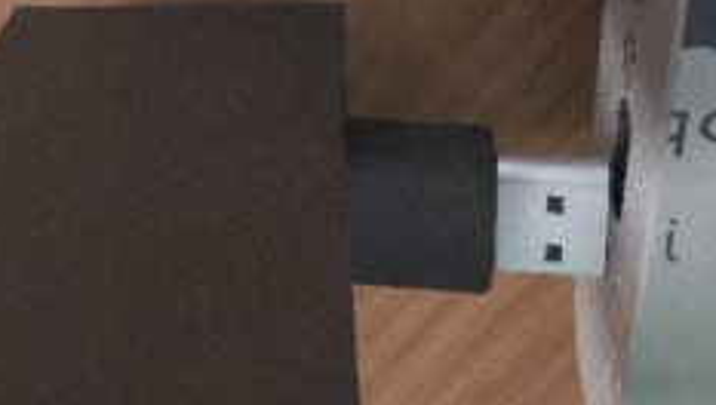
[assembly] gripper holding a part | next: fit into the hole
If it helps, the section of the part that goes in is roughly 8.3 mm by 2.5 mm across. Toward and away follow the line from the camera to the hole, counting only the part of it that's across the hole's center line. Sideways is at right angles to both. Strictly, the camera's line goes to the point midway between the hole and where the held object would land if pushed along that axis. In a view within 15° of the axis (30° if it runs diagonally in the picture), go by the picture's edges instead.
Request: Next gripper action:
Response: Swing the part's rear end 4° down in the image and 6° toward the camera, pivoting on its leading end. Twist it 7° clockwise, as seen from its rear end. Shift the part 3.3 mm up in the image and 3.2 mm toward the camera. Then slide it straight in.
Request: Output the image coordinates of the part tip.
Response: (609, 218)
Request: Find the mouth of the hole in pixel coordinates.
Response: (620, 160)
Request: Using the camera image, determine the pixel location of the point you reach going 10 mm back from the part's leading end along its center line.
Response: (444, 207)
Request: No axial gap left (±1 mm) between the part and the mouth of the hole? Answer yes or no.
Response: Yes
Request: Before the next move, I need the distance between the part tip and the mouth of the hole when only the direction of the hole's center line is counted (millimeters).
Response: 0.3 mm
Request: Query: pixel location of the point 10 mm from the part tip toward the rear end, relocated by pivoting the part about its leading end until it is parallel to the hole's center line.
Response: (444, 219)
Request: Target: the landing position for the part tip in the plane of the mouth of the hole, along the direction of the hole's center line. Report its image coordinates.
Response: (614, 218)
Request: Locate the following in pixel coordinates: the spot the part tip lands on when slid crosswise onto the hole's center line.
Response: (615, 160)
